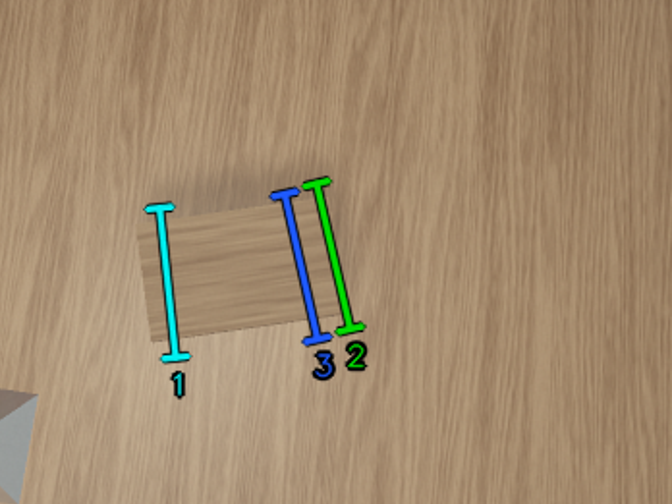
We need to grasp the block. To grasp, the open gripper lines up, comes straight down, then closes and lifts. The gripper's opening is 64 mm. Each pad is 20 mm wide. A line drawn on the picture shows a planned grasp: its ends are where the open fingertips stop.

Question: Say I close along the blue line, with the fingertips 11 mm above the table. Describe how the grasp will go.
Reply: It's held firmly, and lifts cleanly.
